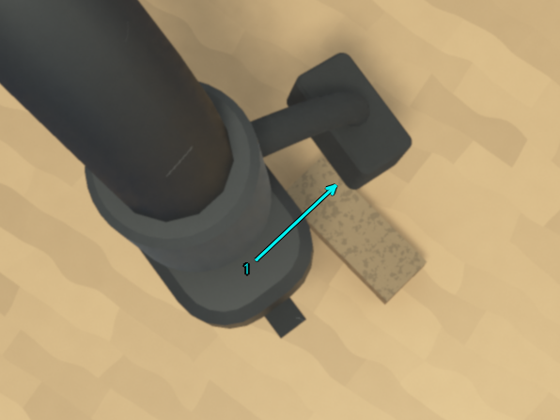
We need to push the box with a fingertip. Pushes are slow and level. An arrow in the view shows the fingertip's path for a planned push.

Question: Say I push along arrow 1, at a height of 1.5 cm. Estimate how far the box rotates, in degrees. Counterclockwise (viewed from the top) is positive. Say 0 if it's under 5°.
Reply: -31
